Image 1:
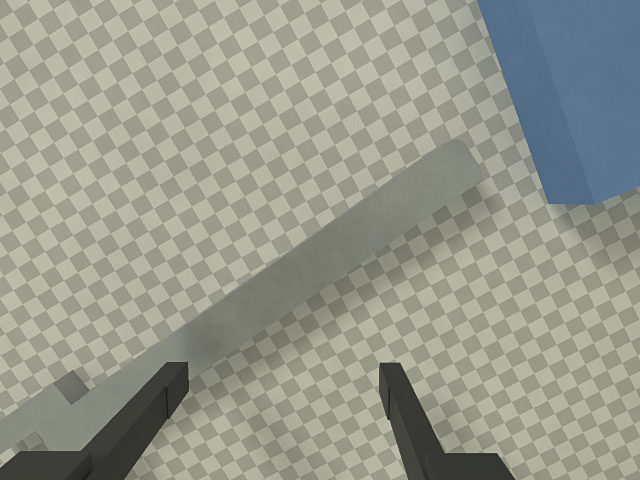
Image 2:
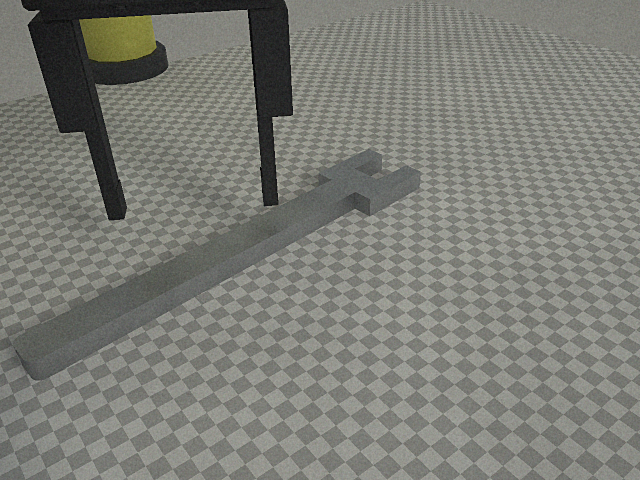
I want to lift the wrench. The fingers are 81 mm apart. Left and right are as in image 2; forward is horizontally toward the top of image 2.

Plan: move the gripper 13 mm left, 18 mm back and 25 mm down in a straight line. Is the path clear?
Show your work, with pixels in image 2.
Path of the gripper's tip: [195, 207] to [174, 258]
Height above the table: 26 mm to 1 mm
After 17 mm, a finger hits the wrench at [253, 233].
Answer: No
